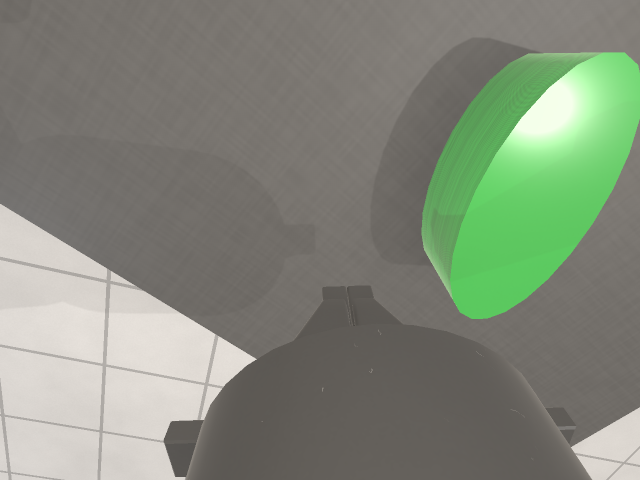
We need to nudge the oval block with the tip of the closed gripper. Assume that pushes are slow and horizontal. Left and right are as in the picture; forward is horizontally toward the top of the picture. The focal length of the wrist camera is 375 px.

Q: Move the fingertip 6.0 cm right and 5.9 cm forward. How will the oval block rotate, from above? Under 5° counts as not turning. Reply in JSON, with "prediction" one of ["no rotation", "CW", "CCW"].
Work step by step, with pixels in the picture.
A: The push goes from (346, 293) to (537, 141).
In the picture, it goes mostly right.
The center of mass is at (507, 187). Projected to the push's height, it's at (528, 201).
The push's line passes above the center of mass.
Pushing right, above the center of mass, turns it clockwise.
Answer: {"prediction": "CW"}

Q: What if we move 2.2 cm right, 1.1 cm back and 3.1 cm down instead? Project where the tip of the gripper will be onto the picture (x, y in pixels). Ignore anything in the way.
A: (387, 276)

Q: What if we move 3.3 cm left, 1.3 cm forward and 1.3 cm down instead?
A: (263, 249)
